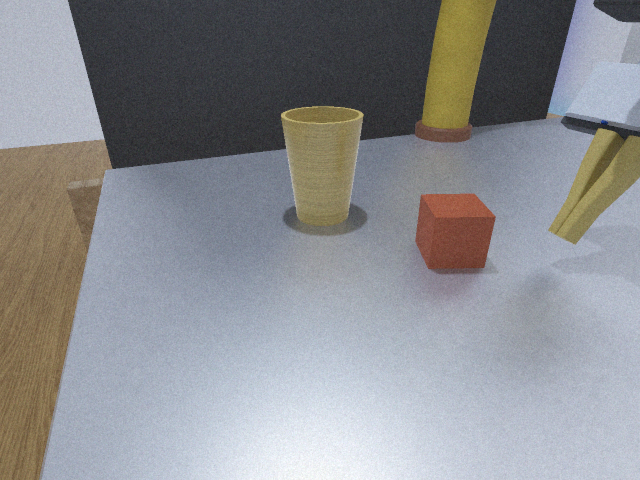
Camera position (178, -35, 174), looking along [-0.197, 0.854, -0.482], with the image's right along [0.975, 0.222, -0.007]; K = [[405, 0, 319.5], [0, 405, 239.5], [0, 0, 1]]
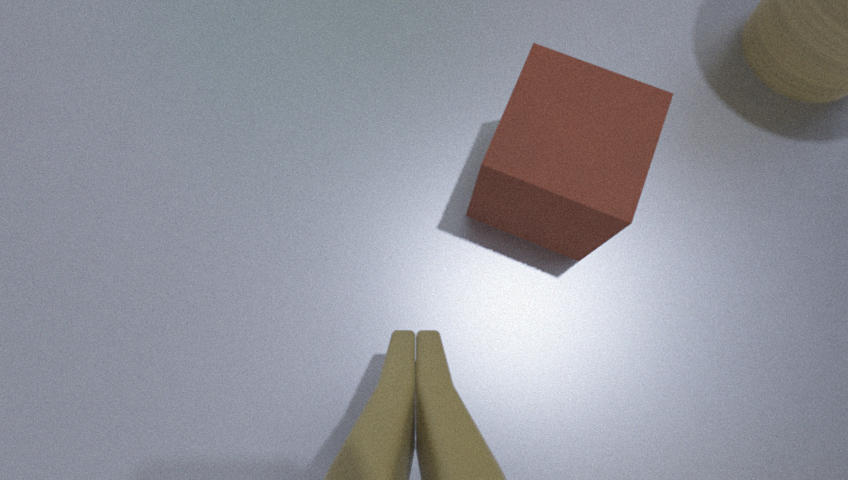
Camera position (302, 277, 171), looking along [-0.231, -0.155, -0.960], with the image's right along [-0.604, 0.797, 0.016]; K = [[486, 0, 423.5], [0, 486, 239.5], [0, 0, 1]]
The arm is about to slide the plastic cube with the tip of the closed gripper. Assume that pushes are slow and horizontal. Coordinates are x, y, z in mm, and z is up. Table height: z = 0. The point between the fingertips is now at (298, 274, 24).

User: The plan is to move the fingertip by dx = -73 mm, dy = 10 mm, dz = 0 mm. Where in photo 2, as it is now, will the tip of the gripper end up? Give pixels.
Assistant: (575, 200)

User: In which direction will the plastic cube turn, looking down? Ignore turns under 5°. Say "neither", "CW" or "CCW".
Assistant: CCW
